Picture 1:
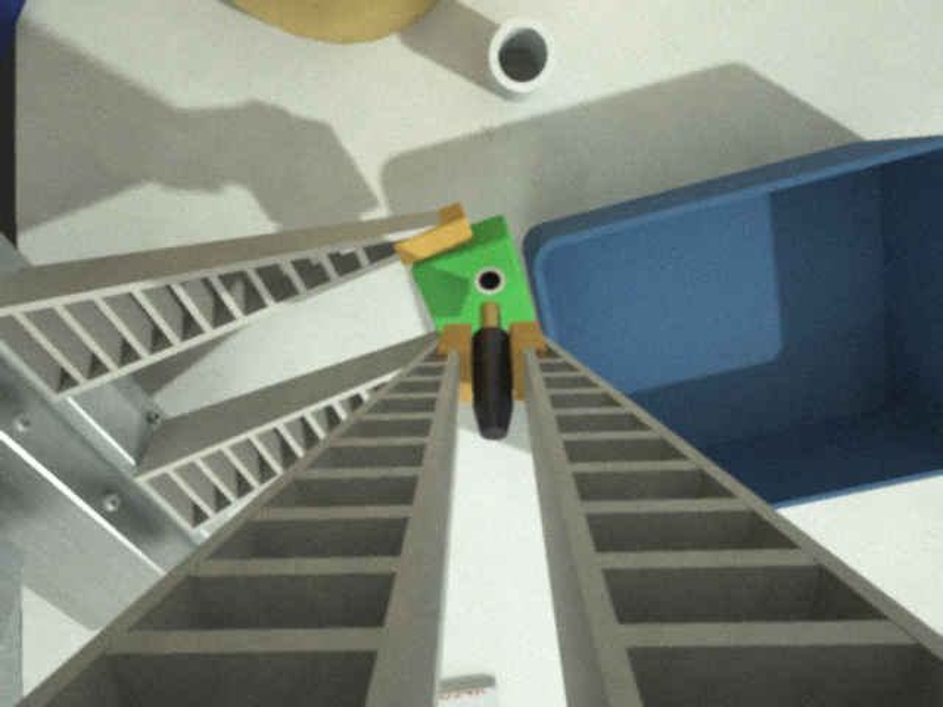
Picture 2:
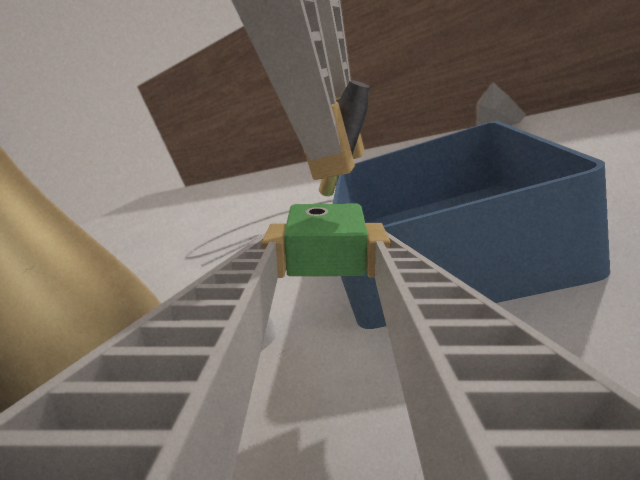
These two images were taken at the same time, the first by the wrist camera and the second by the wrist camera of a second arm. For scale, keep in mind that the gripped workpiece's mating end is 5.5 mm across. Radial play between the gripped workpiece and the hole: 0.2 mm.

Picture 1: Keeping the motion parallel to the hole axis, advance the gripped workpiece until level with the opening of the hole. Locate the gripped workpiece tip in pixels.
(488, 291)
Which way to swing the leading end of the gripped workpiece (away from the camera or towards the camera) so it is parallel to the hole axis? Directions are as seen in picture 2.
towards
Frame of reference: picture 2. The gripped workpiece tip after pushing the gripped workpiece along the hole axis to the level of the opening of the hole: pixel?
(325, 213)
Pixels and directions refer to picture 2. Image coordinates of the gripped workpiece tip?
(325, 193)
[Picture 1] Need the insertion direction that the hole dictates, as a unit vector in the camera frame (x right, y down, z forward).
[-0.03, -0.59, 0.81]
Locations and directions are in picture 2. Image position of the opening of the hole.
(316, 211)
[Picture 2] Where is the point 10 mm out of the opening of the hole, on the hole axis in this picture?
(316, 185)
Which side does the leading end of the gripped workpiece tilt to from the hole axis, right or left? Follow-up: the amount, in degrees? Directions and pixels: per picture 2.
left, 16.1°
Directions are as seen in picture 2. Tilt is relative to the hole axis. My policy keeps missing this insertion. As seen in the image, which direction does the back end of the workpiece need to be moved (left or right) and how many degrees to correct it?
Left, 16.1 degrees
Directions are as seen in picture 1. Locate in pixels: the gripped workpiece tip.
(489, 305)
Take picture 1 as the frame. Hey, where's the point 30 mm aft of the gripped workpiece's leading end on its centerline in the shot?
(492, 402)
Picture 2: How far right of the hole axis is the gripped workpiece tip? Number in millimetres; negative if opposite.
3.1
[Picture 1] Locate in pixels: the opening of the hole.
(489, 280)
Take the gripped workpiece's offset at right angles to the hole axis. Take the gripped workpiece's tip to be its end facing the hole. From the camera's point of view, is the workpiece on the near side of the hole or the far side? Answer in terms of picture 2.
The near side.
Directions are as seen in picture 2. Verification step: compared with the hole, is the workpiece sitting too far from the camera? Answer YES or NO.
NO
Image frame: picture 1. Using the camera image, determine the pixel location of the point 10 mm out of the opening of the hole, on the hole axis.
(492, 299)
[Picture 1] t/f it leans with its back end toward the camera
false
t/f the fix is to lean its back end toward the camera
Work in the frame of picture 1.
true
